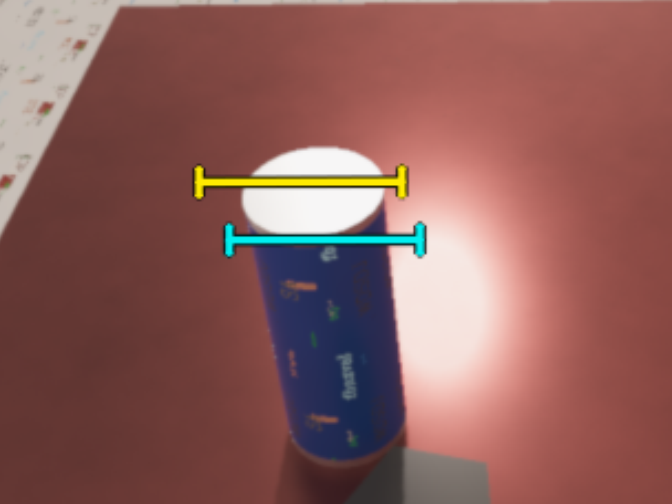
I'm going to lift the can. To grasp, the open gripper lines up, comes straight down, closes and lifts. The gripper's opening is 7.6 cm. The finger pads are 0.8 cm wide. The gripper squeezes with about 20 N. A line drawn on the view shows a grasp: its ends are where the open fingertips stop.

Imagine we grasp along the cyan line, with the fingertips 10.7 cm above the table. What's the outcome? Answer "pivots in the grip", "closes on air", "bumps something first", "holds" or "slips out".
holds
